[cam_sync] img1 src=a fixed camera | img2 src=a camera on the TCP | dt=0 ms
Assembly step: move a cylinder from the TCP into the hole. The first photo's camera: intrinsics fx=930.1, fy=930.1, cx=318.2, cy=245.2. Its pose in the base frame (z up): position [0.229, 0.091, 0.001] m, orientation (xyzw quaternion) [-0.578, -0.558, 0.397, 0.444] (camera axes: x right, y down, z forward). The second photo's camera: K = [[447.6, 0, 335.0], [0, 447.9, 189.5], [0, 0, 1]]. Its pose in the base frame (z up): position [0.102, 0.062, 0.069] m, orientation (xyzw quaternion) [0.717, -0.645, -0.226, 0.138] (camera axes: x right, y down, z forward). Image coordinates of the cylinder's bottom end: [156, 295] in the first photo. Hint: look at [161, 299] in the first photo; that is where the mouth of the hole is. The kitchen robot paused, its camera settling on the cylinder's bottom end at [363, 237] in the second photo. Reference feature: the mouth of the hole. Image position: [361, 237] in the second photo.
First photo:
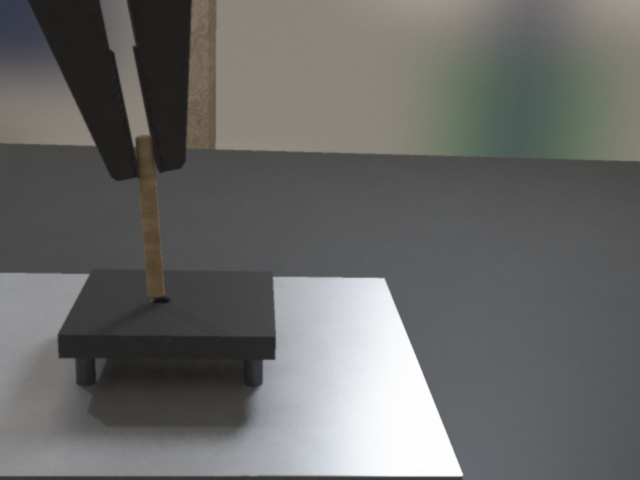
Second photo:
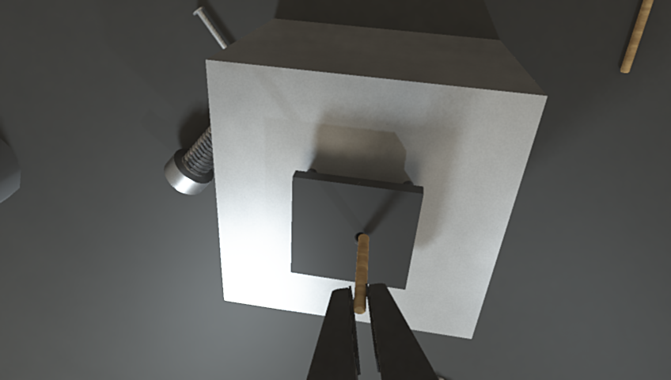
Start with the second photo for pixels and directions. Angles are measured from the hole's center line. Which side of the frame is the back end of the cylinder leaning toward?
Right
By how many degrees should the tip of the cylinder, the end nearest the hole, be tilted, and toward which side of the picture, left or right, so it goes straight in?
3° to the right
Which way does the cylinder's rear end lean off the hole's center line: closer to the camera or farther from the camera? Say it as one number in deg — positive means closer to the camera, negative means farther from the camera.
2
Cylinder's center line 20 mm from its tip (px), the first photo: [150, 225]
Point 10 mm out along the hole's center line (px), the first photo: [160, 265]
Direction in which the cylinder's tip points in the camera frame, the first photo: [0.02, 0.95, 0.32]
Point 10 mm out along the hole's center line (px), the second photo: [358, 251]
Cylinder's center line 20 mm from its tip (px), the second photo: [362, 266]
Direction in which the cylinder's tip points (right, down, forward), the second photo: [0.09, -0.47, 0.88]
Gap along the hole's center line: 1.6 mm
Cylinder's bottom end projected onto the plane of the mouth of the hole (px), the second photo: [364, 235]
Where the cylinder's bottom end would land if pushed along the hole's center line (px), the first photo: [156, 301]
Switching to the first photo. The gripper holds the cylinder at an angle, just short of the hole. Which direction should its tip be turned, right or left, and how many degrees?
Left, 3 degrees
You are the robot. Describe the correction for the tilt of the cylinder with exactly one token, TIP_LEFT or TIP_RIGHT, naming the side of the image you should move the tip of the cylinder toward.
TIP_LEFT
